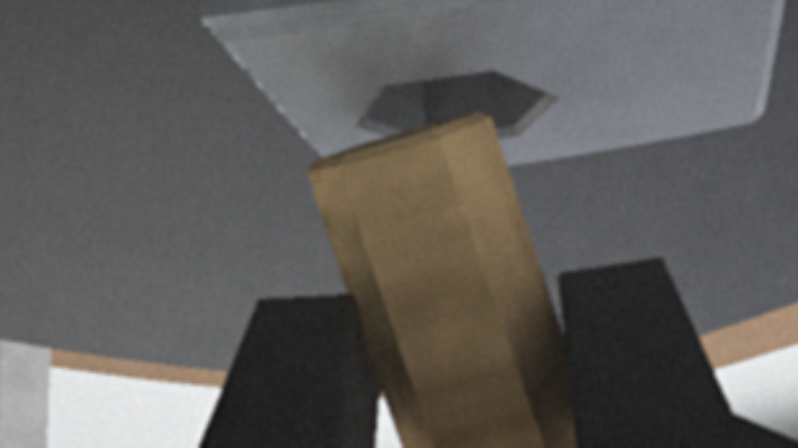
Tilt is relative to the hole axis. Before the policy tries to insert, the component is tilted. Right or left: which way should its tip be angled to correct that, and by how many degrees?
Right, 13 degrees

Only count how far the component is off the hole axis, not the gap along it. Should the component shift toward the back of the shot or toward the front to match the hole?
Toward the back

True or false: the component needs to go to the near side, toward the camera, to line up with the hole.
False

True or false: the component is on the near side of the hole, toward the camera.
True

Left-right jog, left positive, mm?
-4.6 mm

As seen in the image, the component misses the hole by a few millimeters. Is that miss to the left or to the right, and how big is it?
To the left, 4.6 mm

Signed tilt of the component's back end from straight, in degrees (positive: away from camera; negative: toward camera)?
+24°

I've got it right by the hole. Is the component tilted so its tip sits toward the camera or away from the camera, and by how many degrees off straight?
Tip toward the camera, 24°

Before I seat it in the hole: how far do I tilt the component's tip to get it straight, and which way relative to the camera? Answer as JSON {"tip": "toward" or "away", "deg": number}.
{"tip": "away", "deg": 24}
